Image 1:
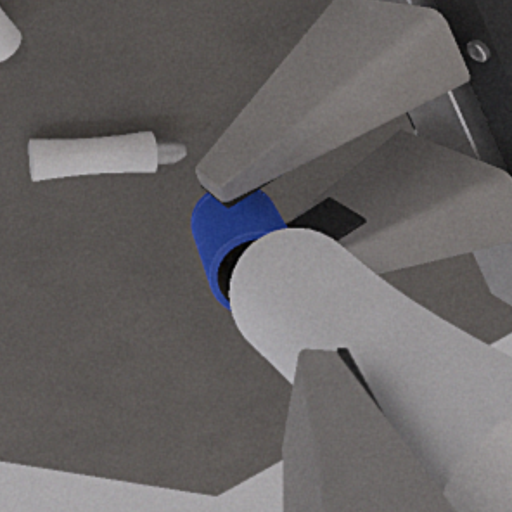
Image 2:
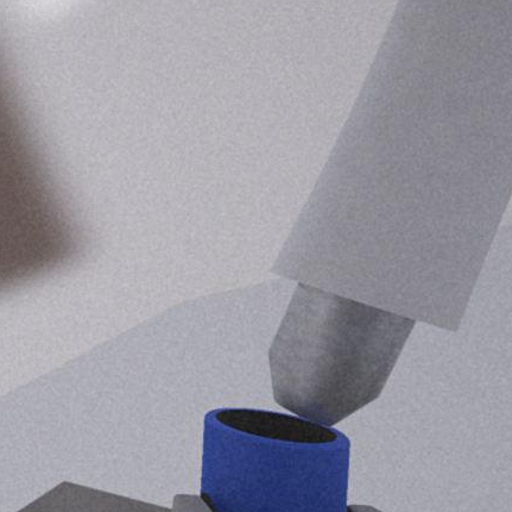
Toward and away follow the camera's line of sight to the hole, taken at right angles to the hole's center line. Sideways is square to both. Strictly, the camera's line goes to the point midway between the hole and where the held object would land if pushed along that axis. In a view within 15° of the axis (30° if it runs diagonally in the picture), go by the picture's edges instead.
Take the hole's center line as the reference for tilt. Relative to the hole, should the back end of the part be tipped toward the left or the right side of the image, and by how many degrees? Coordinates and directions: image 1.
Toward the left side, 8.5 degrees
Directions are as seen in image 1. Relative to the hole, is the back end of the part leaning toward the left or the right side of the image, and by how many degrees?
Toward the right side, 8.5 degrees
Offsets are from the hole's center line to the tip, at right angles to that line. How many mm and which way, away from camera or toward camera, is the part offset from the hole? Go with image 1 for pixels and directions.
3.5 mm toward the camera.
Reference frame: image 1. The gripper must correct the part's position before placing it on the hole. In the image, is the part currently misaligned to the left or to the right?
To the right
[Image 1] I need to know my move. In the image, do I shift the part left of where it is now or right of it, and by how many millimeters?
Left of it, 2.1 mm
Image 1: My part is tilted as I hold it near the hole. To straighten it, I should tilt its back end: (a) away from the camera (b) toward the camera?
a
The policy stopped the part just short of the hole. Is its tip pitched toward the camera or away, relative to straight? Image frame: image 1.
Its tip is pitched away from the camera.
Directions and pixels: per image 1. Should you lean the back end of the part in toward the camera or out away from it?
away
